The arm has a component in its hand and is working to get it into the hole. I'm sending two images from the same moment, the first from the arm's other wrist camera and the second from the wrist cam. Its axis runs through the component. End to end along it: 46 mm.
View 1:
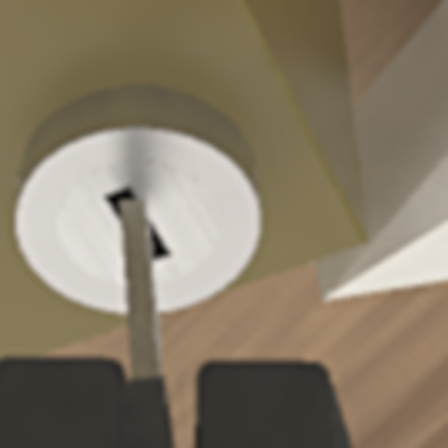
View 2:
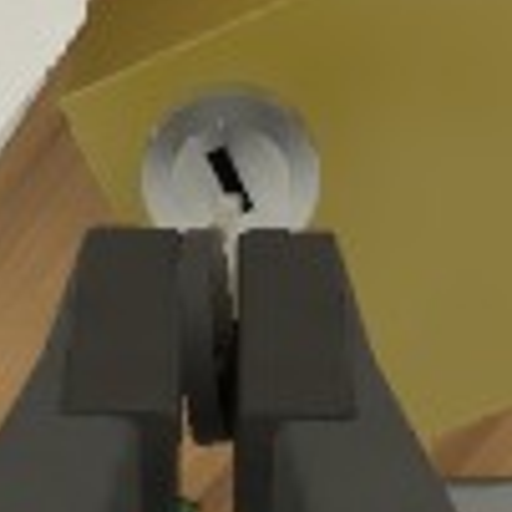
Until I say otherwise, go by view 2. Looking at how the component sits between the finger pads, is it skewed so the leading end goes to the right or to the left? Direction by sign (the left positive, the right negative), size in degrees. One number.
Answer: -4.1
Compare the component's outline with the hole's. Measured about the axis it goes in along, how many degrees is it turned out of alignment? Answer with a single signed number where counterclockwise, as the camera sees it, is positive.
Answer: -19.3 degrees
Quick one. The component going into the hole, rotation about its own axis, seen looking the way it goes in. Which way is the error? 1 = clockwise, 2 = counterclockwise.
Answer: 1
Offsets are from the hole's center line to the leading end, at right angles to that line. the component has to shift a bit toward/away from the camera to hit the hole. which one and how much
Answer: toward, 3 mm
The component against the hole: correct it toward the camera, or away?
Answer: toward the camera
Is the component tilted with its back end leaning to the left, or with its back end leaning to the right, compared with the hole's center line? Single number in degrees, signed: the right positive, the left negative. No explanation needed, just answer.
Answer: -2.9
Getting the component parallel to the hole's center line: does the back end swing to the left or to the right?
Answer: right
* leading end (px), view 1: (135, 215)
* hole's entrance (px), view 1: (138, 225)
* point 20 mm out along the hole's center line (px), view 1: (137, 384)
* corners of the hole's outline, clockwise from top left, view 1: (102, 195), (129, 185), (172, 254), (146, 263)
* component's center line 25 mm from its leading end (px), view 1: (151, 420)
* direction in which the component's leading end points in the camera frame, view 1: [-0.05, -0.72, 0.69]
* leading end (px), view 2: (231, 206)
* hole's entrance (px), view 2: (230, 181)
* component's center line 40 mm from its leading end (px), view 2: (204, 357)
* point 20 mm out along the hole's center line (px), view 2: (227, 244)
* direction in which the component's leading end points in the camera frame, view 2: [0.09, -0.40, 0.91]
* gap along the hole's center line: 2 mm
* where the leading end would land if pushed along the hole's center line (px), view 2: (231, 201)
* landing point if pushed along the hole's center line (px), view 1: (135, 203)
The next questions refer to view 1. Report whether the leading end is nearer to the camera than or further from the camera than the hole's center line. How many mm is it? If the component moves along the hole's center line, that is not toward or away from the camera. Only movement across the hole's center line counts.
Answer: nearer, 3 mm
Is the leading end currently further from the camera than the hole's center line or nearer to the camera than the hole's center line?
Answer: nearer
